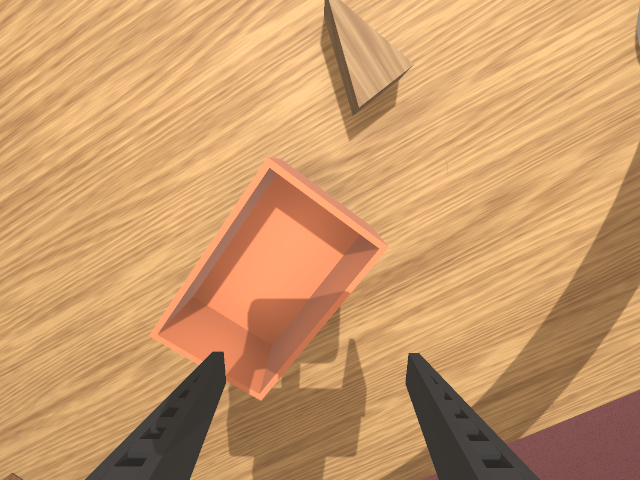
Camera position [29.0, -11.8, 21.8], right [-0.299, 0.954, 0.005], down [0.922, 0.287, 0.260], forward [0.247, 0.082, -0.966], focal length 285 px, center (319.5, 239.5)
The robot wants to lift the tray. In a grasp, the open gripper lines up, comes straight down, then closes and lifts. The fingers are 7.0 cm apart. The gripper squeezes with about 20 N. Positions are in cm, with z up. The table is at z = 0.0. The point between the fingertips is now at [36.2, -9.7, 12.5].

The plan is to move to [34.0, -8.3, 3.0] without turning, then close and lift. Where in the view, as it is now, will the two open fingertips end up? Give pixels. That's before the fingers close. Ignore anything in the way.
[295, 250] and [396, 251]

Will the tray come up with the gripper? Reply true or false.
true
